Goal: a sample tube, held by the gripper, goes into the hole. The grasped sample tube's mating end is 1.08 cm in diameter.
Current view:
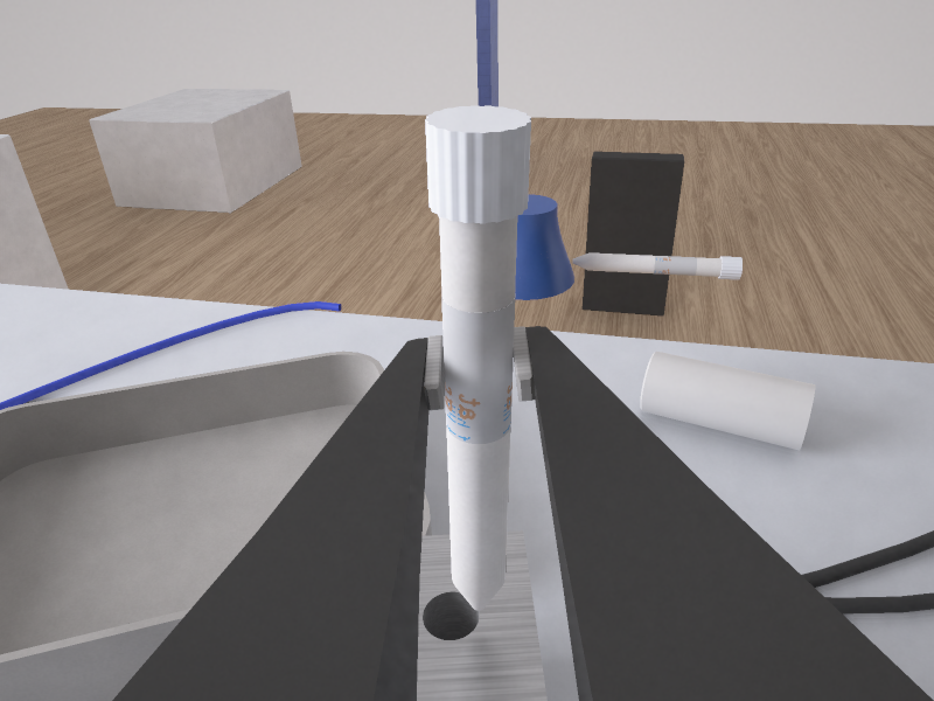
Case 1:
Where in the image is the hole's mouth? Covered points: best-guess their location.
(451, 615)
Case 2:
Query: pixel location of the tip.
(478, 605)
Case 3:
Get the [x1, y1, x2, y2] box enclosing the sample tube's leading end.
[472, 599, 485, 610]
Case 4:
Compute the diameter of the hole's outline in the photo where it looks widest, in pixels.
57
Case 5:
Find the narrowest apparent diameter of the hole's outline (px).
48
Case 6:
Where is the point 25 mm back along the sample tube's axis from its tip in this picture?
(478, 521)
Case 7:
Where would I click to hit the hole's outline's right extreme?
(479, 613)
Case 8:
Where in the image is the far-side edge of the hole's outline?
(450, 592)
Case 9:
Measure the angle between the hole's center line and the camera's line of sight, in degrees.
37
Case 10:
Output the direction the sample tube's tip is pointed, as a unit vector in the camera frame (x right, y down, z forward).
[0.00, 0.84, 0.55]
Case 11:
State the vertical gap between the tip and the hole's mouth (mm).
7
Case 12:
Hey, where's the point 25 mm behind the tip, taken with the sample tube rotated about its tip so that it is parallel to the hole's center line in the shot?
(475, 517)
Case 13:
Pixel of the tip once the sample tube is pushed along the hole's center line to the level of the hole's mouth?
(479, 625)
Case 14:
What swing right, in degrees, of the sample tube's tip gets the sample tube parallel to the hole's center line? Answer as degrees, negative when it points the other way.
1
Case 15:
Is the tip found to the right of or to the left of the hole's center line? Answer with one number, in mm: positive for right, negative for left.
6
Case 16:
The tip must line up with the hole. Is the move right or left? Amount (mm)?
6 mm left
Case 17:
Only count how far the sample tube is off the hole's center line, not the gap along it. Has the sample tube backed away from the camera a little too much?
No
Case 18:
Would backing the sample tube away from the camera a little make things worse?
No
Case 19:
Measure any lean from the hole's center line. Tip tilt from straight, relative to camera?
2° away from the camera.
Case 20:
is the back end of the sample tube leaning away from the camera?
no
